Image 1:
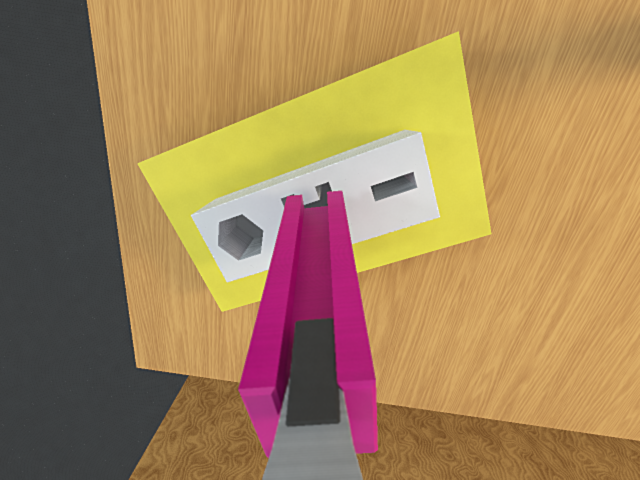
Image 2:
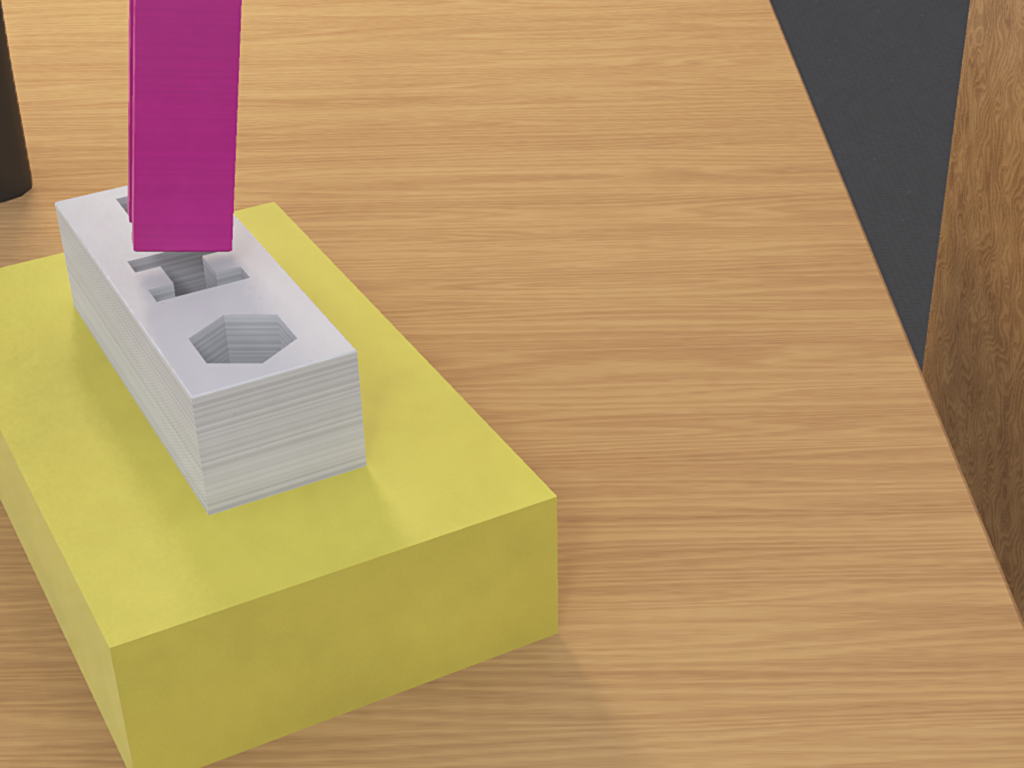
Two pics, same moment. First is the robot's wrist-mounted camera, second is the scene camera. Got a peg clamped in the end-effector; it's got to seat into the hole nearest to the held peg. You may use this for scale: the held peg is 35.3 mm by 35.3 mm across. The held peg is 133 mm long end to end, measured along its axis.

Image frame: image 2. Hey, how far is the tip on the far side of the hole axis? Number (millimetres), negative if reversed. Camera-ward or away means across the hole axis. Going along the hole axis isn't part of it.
4

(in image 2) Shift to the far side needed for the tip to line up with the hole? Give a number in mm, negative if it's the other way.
-4

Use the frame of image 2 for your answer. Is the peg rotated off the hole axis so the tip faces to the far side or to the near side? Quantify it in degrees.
2 degrees to the near side

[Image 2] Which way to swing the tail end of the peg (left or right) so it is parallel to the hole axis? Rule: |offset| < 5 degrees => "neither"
left

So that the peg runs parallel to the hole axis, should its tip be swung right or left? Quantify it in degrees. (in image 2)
8 degrees right

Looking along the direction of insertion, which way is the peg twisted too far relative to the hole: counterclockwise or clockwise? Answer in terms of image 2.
clockwise

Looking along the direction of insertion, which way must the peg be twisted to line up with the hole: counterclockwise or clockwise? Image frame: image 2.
counterclockwise
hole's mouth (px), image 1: [313, 213]
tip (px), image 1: [317, 217]
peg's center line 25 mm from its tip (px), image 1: [317, 235]
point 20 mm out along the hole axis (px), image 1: [311, 223]
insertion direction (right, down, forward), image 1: [0.05, -0.38, 0.92]
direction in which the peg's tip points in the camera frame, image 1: [0.00, -0.51, 0.86]
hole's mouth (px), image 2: [187, 269]
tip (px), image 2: [179, 233]
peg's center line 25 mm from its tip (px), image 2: [180, 170]
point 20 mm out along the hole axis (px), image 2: [181, 221]
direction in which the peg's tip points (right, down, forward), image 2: [-0.11, 0.88, 0.47]
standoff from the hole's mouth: 13 mm
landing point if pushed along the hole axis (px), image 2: [183, 264]
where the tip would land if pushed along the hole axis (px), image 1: [318, 211]

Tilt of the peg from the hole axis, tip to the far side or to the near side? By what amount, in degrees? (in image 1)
7 degrees to the near side

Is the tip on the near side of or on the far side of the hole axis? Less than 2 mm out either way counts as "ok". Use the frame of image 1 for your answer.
near side

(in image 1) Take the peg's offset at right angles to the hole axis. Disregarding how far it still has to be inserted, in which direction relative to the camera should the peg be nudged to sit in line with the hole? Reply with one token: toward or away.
away
